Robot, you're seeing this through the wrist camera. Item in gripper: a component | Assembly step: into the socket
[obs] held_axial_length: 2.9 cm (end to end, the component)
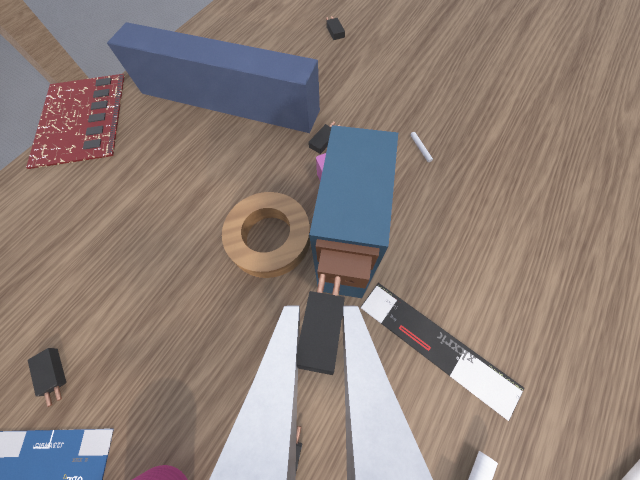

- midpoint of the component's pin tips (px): (330, 276)
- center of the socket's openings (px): (342, 280)
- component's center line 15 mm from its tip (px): (322, 321)
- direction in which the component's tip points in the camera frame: [0.18, -0.84, 0.51]
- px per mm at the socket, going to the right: 2.8
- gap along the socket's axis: 1.2 mm
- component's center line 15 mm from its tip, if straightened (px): (323, 322)
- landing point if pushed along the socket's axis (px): (331, 273)
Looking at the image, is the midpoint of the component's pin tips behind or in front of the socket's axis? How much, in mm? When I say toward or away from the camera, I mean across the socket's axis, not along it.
in front, 6.9 mm
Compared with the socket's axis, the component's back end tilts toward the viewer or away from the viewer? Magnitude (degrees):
toward, 8.5°
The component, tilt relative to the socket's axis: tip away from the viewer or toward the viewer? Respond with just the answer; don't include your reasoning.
away
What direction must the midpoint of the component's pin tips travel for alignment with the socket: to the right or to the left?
right
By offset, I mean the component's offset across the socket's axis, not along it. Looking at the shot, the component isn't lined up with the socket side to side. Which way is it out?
Left
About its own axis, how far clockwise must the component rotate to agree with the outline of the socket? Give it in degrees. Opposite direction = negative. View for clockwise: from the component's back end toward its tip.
-0.3
